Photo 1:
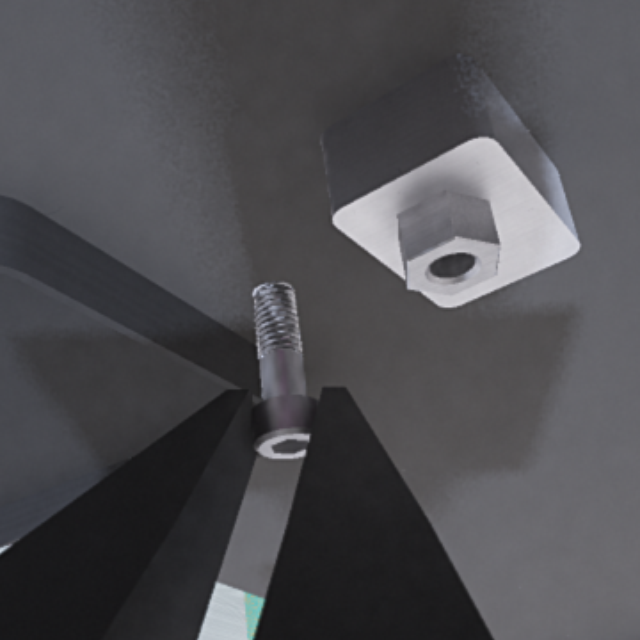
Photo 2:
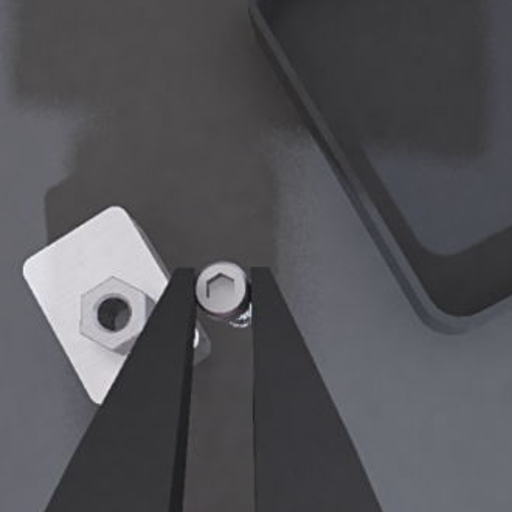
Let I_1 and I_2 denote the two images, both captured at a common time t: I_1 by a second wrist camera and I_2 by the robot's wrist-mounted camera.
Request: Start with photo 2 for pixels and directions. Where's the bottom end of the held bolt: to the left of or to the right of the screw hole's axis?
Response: Right
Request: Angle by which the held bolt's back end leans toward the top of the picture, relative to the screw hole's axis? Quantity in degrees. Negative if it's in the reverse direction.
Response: 0.0
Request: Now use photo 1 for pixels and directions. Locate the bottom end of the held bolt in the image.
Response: [273, 291]
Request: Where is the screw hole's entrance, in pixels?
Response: [453, 269]
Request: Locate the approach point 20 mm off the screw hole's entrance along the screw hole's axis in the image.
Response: [474, 362]
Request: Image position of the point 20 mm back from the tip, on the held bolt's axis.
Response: [284, 387]
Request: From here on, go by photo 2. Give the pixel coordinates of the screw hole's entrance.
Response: [112, 312]
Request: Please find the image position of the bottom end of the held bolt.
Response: [240, 313]
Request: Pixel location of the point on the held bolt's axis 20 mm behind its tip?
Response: [228, 298]
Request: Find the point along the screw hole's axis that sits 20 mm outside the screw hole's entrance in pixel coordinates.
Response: [86, 298]
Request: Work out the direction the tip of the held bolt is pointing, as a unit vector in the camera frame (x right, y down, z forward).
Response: [0.12, 0.22, 0.97]
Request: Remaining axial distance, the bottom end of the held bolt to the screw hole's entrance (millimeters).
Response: 0.1 mm
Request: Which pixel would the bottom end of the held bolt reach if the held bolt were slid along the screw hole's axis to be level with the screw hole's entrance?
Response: [240, 313]
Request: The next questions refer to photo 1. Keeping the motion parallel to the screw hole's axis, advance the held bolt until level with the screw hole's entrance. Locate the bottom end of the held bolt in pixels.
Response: [273, 291]
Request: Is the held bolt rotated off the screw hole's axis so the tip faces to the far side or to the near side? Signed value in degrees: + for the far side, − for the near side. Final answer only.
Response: 0.0
